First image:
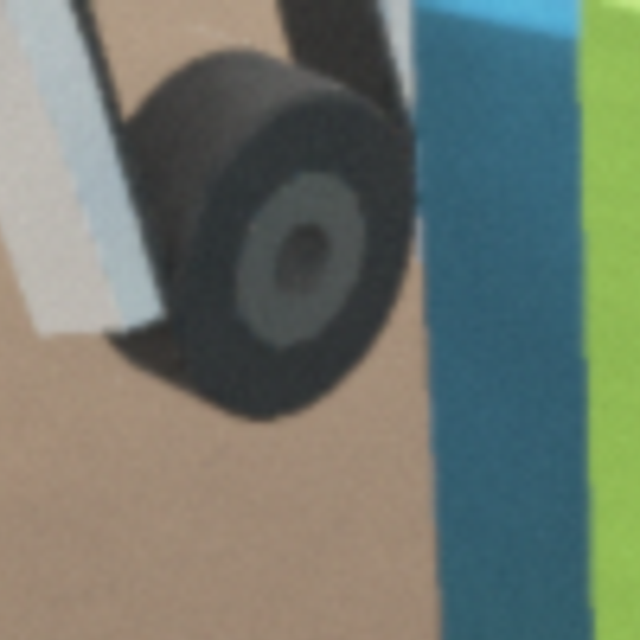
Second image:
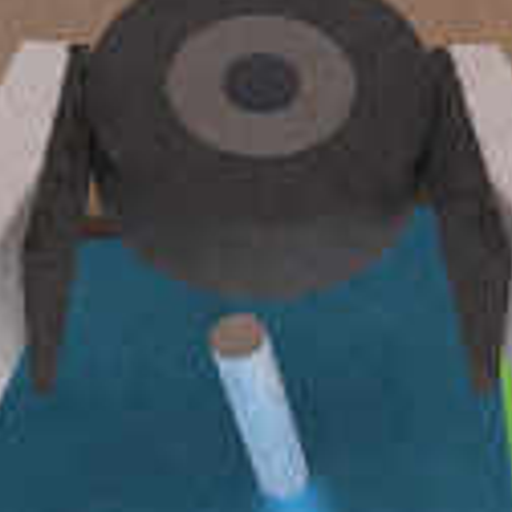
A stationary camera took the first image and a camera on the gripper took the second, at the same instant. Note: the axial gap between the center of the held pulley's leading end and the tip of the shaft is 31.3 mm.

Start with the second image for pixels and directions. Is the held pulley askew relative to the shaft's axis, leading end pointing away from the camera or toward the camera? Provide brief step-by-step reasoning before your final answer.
Leading end at [258, 165]
10 mm back along its center line: [260, 106]
If it were straight, that would be at [242, 102]
The difference has a component of 8.1 px toward the camera
At about 6.71 px/mm, that's 8.1 / 6.71 = 1.2 mm
Its rear end leans asin(1.2 / 10) = 7° that way, so its leading end points away from the camera
Answer: Away
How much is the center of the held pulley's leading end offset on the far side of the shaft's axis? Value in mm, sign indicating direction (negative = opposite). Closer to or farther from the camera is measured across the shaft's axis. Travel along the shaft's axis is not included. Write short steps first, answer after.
The second image: leading end at [258, 165], shaft at [238, 336]
The first image: leading end at [302, 260], shaft at [514, 348]
Let g be the gap along the axis, d the offset away from the second image's camera, and s the offset to the right in the second image
s ≈ 7.8 mm
In the second image it looks 17.2 mm out along the axis: 0.6 g + 0.8 d - 0.03 s = 17.2
In the first image it looks 23.5 mm out along the axis: 0.87 g - 0.12 d - 0.49 s = 23.5
Solving: g = 31.2 mm, d = -1.6 mm
Answer: -1.6
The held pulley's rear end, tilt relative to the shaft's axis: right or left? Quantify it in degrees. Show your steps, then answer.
Leading end at [258, 165]
10 mm back along its center line: [260, 106]
If it were straight, that would be at [242, 102]
The difference has a component of 16.3 px right
At about 9.63 px/mm, that's 16.3 / 9.63 = 1.7 mm
Its rear end leans asin(1.7 / 10) = 10° that way, so its leading end points left
Answer: Right, 10°
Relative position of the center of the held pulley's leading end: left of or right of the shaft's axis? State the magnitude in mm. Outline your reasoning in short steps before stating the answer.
Leading end at [258, 165], shaft at [238, 336]
Gap along the axis ≈ 31.3 mm
Pushed straight on, it lands at [301, 330]
Its miss has a component of 63.0 px right
Scale that way ≈ 8.08 px/mm
Offset = 63.0 / 8.08 = 7.8 mm
Answer: Right, 7.8 mm
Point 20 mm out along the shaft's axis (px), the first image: [349, 307]
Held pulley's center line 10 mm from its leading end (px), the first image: [235, 228]
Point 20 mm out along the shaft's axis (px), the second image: [206, 238]
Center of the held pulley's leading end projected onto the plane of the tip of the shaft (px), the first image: [555, 322]
